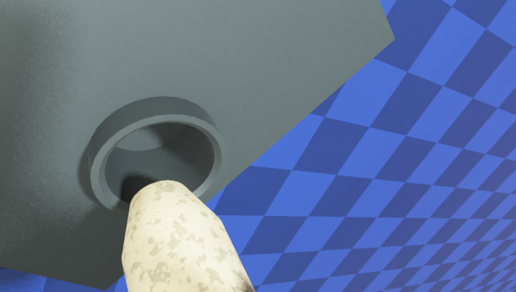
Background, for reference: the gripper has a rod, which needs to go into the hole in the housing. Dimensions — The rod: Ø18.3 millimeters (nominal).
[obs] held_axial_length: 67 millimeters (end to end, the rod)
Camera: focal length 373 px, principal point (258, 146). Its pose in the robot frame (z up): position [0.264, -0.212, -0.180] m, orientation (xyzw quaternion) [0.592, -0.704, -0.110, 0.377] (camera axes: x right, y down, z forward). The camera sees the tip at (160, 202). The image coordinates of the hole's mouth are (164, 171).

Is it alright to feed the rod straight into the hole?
Not yet. Move the rod 2.5 mm to the right and 6.5 mm nearer to the camera. Then slide it straight in.
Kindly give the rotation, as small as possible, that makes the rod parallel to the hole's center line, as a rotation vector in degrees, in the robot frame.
[-1, 1, 0]
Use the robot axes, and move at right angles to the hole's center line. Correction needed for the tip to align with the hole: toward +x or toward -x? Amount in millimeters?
+x, 6.5 mm
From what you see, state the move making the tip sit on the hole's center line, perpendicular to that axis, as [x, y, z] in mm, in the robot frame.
[6.5, -2.3, 0.0]
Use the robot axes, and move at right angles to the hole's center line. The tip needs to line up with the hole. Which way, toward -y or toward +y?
-y
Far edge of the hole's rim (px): (174, 205)
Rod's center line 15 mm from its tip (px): (182, 264)
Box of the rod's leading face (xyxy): [129, 180, 188, 222]
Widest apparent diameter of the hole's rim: 114 px
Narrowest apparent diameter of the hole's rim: 80 px
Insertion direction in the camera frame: [-0.40, -0.60, 0.69]
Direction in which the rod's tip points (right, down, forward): [-0.42, -0.61, 0.67]
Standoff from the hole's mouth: 1.3 mm
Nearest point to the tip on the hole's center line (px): (165, 175)
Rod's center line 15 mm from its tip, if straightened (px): (179, 264)
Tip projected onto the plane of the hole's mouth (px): (158, 197)
